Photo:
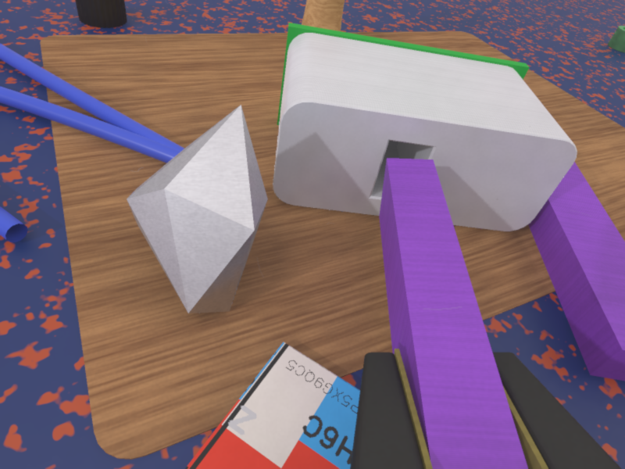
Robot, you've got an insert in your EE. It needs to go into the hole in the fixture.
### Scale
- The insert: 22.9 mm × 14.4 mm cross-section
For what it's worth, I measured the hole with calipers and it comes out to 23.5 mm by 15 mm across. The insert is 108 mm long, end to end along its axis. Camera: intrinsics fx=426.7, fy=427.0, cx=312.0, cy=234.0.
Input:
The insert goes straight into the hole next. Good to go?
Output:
Not yet. Swing the insert's back end 5° away from the camera, pivoting on its leading end. Twist it 9° clockwise, as seen from its back end. Then slide it straight in.

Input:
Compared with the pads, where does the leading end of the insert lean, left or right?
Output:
Right

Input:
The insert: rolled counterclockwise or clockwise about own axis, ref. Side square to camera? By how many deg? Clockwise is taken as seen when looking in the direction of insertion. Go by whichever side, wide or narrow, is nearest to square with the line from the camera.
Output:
17° clockwise
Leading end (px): (404, 189)
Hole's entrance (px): (400, 173)
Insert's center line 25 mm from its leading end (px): (413, 238)
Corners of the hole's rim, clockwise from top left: (389, 141), (433, 147), (411, 202), (371, 197)
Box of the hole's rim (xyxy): [371, 141, 433, 202]
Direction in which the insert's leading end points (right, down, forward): [0.06, -0.64, 0.76]
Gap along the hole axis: 8.7 mm
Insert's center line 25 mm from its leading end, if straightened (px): (418, 243)
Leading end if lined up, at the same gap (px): (404, 189)
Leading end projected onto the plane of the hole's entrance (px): (400, 173)
